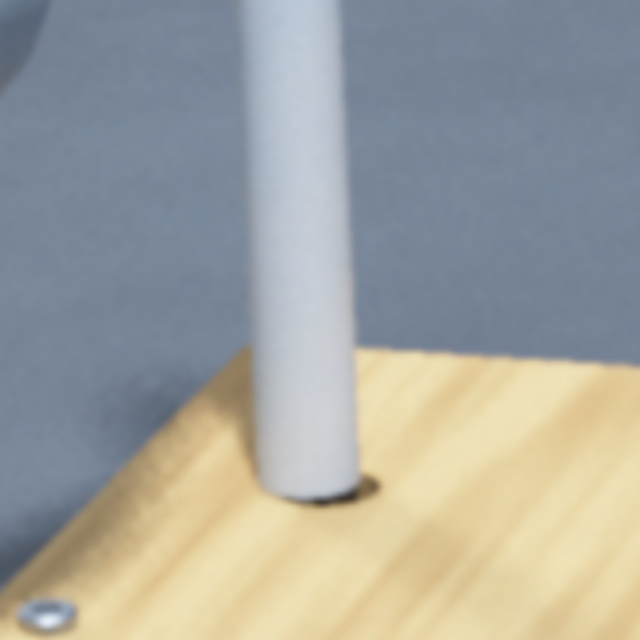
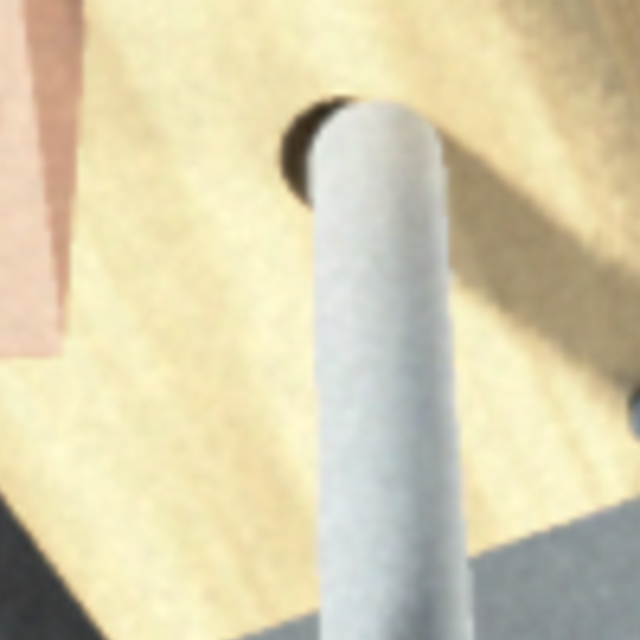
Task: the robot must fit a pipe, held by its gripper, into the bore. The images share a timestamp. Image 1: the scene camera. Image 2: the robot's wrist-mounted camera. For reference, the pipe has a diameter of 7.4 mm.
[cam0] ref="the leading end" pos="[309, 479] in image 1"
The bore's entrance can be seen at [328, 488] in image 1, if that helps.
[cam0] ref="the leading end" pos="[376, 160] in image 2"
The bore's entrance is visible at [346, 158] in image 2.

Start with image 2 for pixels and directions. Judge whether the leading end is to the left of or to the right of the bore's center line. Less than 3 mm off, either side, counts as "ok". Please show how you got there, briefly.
Leading end at [376, 160], bore at [346, 158]
Gap along the axis ≈ 0.3 mm
Pushed straight in, it lands at [376, 156]
Its miss has a component of 30.1 px to the right
Scale that way ≈ 17.71 px/mm
Offset = 30.1 / 17.71 = 1.7 mm
So: ok
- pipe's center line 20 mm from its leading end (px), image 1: [296, 213]
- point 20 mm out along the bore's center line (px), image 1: [315, 221]
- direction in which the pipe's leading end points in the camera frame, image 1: [0.05, 0.91, 0.41]
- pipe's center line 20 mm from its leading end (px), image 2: [385, 372]
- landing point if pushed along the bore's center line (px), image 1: [309, 483]
